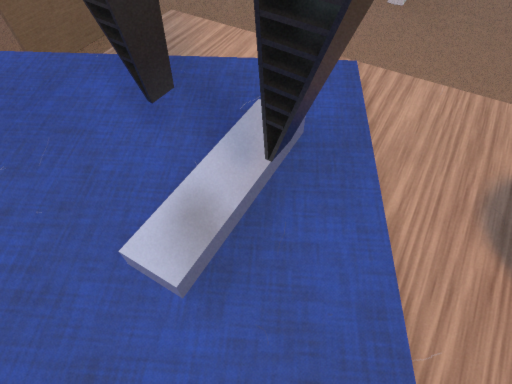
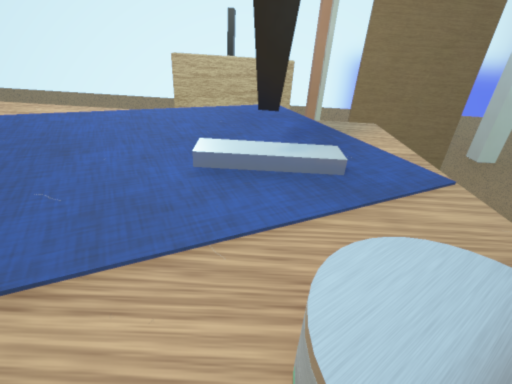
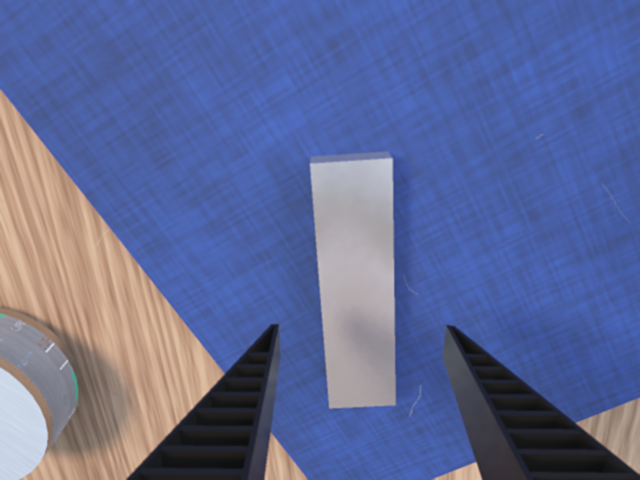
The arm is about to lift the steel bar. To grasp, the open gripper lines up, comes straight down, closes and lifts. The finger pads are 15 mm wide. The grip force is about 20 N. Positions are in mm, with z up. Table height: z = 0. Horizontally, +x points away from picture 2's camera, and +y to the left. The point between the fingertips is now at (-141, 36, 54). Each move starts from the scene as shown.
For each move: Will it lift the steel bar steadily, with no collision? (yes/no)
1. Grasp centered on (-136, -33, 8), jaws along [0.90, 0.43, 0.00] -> no
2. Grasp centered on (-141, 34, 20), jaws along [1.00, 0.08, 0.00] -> no
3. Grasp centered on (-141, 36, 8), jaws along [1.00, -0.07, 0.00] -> yes
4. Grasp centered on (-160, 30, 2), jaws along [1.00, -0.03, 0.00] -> no
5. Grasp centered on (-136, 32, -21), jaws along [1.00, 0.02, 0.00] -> no
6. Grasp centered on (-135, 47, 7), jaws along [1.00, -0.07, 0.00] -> yes
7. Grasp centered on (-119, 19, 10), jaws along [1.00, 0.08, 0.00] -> no
